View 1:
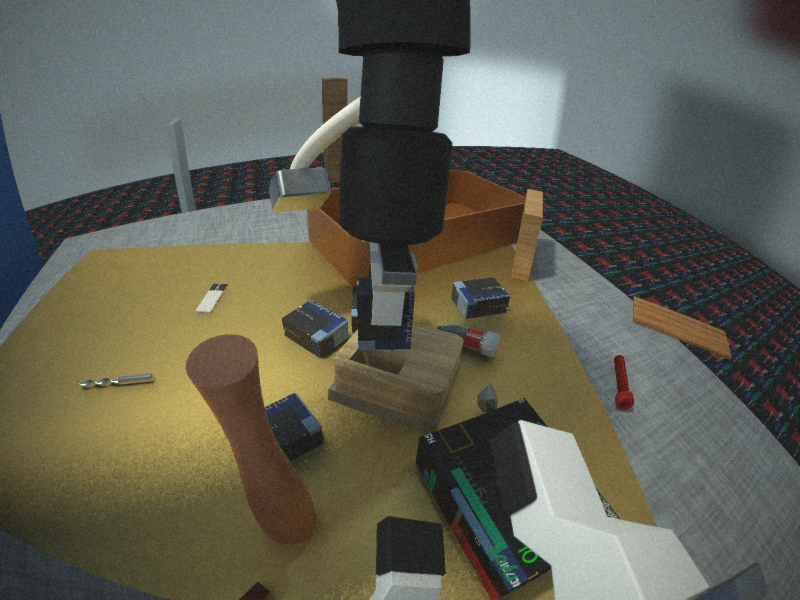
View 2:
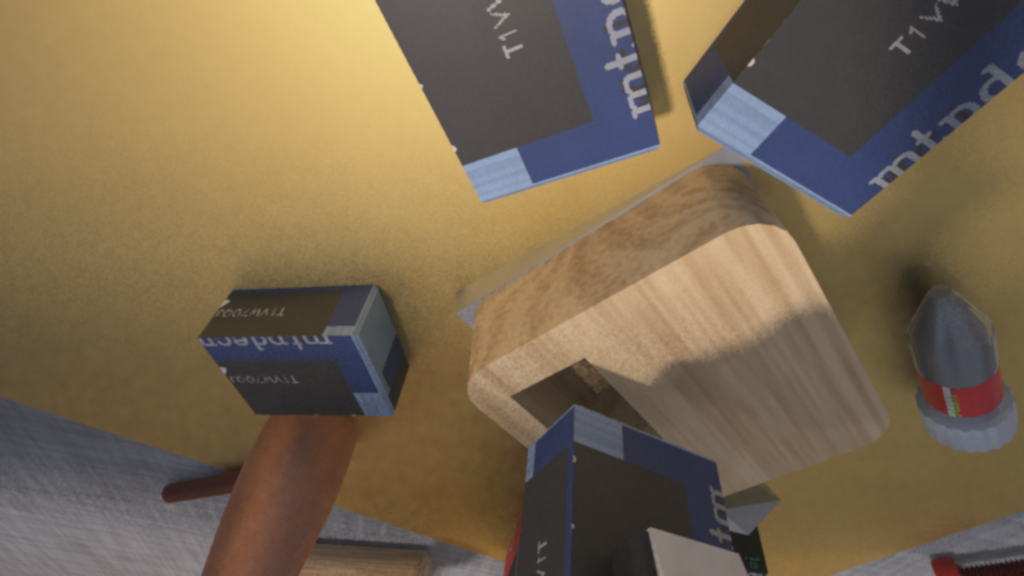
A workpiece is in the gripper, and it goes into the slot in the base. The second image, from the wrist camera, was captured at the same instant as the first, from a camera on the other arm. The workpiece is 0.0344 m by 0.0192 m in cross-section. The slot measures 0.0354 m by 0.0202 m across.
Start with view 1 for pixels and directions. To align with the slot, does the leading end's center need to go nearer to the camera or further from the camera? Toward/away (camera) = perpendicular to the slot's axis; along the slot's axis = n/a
nearer

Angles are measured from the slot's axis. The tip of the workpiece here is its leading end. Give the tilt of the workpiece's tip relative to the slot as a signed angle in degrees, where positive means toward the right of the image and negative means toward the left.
+3°

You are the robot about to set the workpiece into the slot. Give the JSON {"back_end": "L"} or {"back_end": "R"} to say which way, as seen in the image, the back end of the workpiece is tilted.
{"back_end": "L"}

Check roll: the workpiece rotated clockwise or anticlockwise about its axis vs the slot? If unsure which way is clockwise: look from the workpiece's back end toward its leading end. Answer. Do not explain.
anticlockwise

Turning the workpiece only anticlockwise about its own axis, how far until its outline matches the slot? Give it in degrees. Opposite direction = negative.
-25

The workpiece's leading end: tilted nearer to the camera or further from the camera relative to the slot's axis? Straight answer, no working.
further

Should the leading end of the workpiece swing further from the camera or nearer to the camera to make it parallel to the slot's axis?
nearer

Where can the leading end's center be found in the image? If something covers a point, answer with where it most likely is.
[383, 341]

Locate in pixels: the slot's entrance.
[378, 358]

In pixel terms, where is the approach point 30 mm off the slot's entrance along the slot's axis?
[381, 322]

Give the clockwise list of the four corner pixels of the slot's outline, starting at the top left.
[361, 344], [408, 358], [397, 374], [349, 359]

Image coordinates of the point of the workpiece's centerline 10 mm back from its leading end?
[384, 330]

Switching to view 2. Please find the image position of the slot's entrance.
[590, 419]

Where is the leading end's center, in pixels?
[620, 450]

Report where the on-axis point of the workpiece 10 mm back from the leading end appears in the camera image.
[622, 494]

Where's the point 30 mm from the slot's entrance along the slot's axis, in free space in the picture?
[607, 545]

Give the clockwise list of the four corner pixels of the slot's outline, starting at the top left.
[509, 396], [584, 357], [664, 440], [594, 469]

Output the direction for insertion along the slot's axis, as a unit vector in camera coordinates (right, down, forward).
[0.01, -0.61, 0.79]

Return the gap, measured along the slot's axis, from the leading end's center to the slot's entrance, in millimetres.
11

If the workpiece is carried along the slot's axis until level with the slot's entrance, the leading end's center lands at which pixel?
[613, 409]

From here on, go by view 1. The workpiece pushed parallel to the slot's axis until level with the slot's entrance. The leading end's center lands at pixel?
[382, 354]

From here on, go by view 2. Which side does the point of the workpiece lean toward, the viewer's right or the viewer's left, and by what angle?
The viewer's right, 6°

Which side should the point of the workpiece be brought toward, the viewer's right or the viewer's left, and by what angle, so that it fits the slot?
The viewer's left, 6°
